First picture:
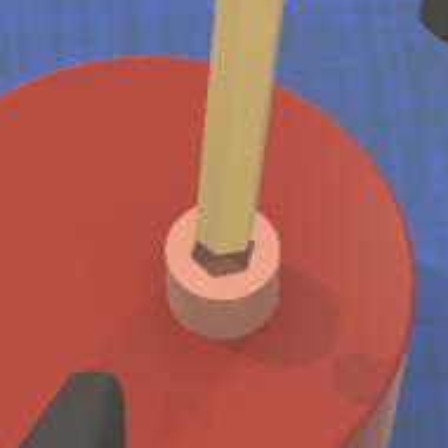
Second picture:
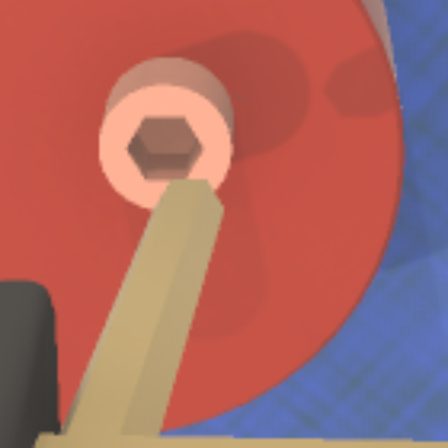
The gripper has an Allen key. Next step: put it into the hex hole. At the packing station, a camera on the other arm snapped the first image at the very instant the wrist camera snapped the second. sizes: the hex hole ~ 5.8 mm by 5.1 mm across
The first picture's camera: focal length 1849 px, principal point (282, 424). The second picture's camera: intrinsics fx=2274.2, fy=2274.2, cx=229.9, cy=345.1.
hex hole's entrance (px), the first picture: (222, 250)
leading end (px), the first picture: (223, 234)
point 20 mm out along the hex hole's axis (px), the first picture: (223, 115)
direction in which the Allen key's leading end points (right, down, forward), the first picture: [-0.10, 0.54, 0.84]
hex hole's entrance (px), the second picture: (165, 148)
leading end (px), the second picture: (189, 207)
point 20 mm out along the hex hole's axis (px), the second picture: (150, 248)
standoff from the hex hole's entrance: 7.2 mm
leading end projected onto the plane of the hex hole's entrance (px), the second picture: (193, 173)
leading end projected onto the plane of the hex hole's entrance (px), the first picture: (223, 278)
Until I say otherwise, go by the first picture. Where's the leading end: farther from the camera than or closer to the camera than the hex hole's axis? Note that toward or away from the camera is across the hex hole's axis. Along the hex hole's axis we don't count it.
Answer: closer
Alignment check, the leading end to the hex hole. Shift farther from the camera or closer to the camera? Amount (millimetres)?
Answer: 2.8 mm farther
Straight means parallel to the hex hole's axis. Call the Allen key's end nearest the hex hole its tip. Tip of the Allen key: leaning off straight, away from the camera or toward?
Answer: Toward
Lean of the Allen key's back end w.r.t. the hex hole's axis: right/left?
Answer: right
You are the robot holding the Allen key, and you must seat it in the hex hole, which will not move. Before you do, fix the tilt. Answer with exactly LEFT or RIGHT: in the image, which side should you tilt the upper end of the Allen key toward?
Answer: LEFT
